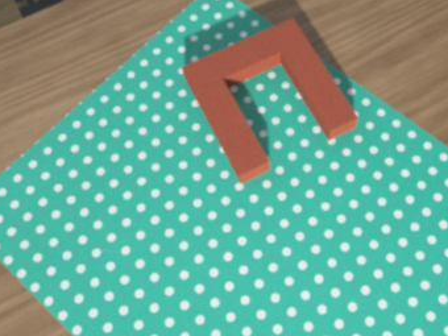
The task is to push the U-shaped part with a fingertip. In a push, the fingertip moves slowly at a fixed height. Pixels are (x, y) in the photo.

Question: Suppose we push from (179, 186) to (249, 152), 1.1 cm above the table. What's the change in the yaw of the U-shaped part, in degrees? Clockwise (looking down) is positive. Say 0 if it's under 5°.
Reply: -9
